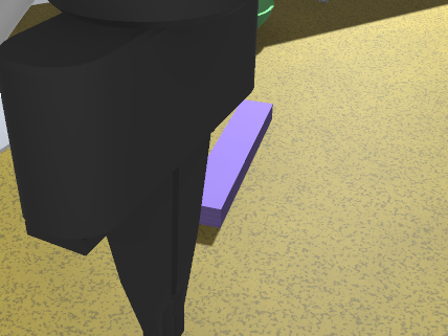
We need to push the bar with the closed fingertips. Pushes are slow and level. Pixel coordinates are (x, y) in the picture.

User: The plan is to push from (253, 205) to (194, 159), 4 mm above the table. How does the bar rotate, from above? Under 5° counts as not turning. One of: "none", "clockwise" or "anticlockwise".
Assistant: clockwise
